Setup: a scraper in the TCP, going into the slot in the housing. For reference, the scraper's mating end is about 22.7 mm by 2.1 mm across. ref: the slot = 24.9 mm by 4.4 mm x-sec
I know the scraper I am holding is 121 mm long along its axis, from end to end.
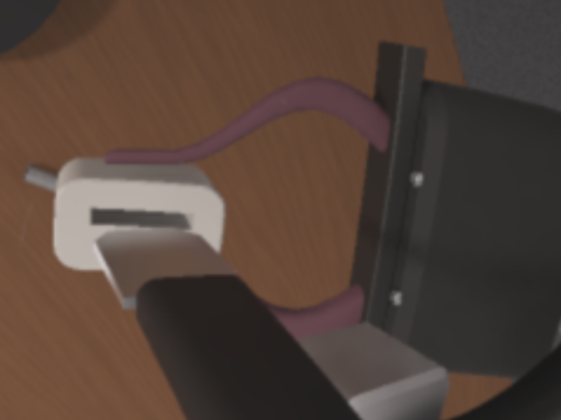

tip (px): (139, 231)
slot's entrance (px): (142, 218)
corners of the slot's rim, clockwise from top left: (90, 208), (194, 213), (192, 230), (90, 224)
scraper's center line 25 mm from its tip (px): (168, 270)
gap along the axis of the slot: 1.6 cm
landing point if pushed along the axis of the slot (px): (134, 211)
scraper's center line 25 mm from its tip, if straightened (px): (150, 271)

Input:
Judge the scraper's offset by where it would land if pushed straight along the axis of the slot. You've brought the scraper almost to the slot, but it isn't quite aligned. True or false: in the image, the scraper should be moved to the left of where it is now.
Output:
False

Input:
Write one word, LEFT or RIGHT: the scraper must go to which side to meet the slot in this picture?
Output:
RIGHT

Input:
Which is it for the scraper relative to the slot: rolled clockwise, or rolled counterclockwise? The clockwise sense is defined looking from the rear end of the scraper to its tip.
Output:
counterclockwise

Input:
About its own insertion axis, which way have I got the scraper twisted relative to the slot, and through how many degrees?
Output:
Counterclockwise, through 4 degrees.

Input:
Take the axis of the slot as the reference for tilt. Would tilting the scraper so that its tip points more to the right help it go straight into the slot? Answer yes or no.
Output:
yes

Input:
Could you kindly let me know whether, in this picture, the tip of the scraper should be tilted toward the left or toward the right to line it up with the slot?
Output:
The tip should be tilted toward the right.

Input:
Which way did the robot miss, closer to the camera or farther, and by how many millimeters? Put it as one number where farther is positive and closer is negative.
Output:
-2 mm

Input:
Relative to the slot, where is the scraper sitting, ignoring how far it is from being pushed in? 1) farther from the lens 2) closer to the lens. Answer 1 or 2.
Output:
2
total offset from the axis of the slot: 0.3 cm
